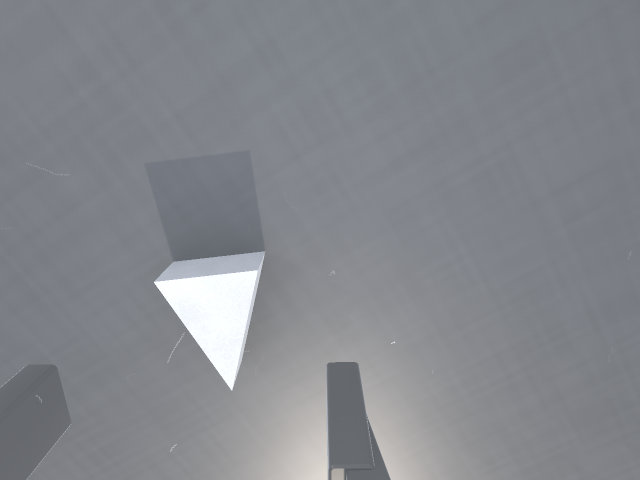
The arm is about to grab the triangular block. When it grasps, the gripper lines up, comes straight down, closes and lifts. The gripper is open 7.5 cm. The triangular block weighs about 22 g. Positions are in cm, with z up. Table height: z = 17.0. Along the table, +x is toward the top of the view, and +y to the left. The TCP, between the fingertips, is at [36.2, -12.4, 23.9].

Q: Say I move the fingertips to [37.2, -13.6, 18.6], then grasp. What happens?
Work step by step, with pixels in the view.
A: Open fingertips: [171, 285] and [355, 283]
Their height above the table: 1.6 cm
Way in: a finger hits the triangular block at [167, 299].
Answer: A finger hits the triangular block on the way in.
